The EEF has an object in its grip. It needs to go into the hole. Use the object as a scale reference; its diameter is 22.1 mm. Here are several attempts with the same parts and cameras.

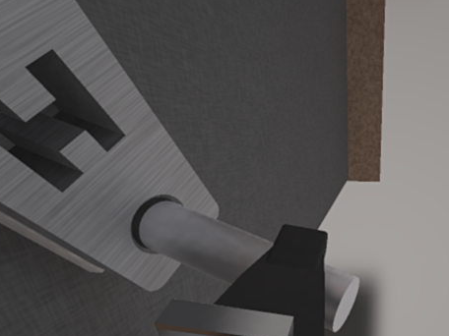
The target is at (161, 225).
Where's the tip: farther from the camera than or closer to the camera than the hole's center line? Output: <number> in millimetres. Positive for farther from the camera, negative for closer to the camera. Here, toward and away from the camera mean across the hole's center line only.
0.0
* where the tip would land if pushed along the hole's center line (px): (161, 224)

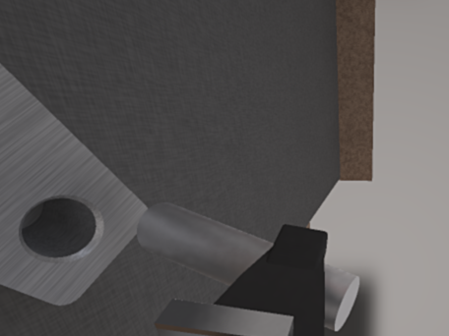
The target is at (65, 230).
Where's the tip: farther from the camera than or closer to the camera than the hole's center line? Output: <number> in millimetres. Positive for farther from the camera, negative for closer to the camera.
+16.9
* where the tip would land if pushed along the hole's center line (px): (126, 213)

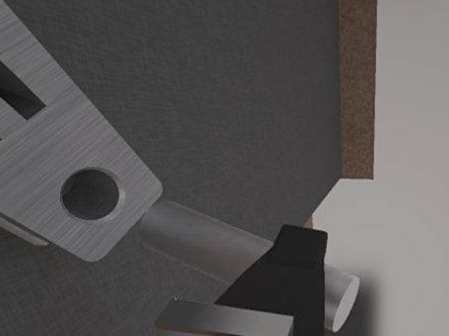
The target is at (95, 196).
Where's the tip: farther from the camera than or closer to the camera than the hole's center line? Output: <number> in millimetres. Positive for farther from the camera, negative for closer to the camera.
0.0
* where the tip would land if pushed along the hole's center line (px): (95, 196)

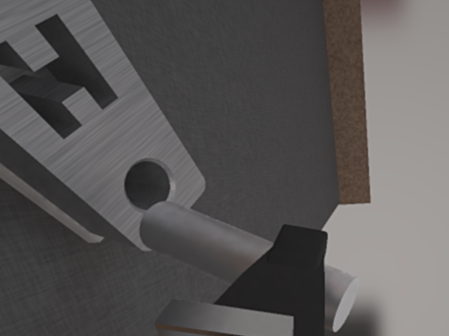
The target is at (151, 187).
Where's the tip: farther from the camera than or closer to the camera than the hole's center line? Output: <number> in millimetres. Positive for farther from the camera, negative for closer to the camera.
-11.4
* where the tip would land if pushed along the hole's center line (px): (119, 212)
